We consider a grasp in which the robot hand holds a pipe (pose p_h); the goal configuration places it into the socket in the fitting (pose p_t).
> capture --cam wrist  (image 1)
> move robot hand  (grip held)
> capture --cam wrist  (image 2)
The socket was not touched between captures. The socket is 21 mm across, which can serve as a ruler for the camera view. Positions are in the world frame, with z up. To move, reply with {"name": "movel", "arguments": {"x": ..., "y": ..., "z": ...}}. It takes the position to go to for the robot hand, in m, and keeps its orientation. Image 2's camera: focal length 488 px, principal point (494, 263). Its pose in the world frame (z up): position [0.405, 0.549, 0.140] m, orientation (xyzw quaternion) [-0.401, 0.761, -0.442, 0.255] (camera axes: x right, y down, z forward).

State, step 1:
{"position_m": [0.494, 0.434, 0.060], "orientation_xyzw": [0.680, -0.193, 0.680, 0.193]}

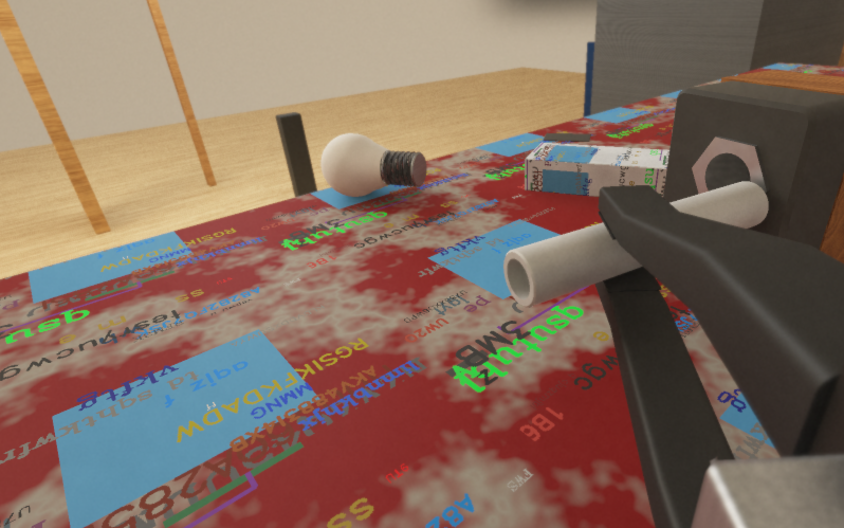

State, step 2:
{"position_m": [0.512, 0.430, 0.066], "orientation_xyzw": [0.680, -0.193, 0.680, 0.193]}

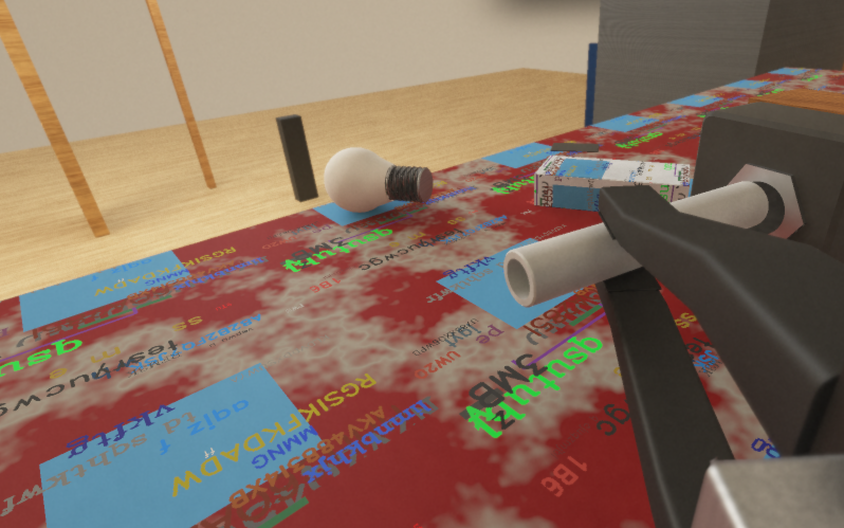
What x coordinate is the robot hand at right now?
0.512

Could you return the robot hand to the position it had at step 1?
{"name": "movel", "arguments": {"x": 0.494, "y": 0.434, "z": 0.060}}

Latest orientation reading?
[0.680, -0.193, 0.680, 0.193]

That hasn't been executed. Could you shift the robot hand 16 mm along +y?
{"name": "movel", "arguments": {"x": 0.512, "y": 0.446, "z": 0.066}}
